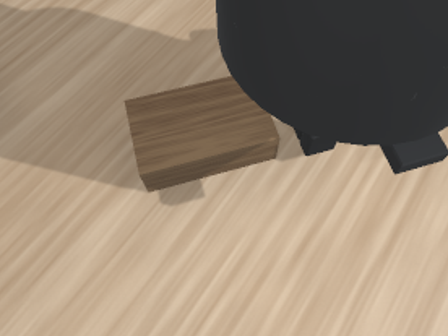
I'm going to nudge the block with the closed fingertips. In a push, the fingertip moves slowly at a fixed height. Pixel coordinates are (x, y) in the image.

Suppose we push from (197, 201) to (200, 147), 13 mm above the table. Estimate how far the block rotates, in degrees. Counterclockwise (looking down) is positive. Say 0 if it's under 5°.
0
